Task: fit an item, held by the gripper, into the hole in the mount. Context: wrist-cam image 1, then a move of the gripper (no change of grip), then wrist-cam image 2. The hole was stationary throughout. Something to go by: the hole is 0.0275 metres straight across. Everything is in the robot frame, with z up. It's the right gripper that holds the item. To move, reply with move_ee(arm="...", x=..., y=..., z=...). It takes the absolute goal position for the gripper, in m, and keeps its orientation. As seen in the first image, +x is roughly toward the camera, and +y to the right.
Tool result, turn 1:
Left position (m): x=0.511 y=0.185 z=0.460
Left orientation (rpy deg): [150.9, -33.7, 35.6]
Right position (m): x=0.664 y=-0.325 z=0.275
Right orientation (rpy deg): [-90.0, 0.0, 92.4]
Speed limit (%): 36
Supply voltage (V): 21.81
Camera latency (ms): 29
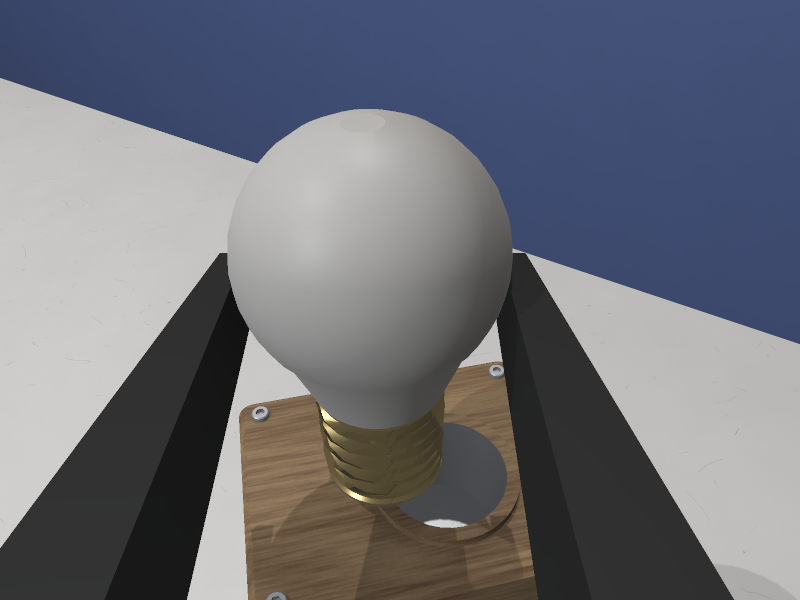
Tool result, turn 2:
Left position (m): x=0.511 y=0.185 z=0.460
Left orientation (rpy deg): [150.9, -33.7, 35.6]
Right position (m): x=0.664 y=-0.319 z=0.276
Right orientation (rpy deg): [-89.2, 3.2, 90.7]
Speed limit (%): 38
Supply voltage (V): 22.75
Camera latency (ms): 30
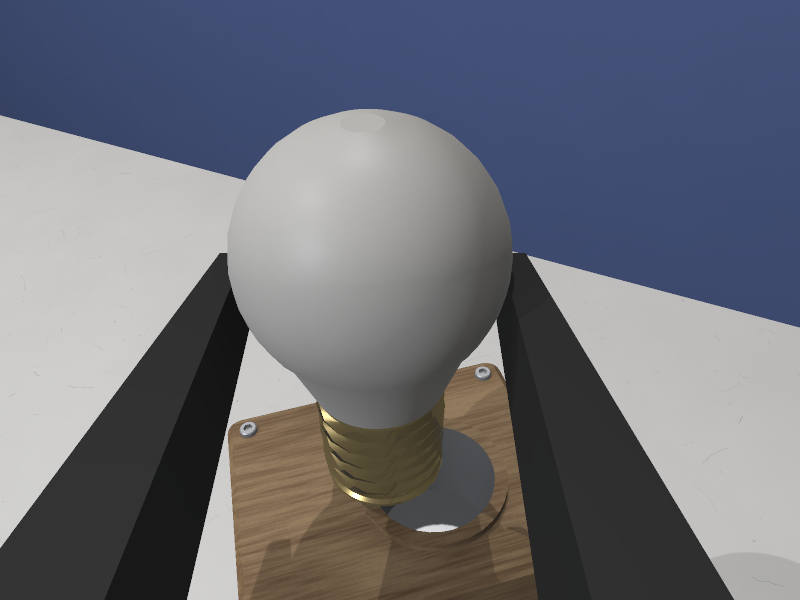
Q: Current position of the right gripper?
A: x=0.664 y=-0.319 z=0.276
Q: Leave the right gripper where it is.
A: move_ee(arm="right", x=0.664, y=-0.319, z=0.276)
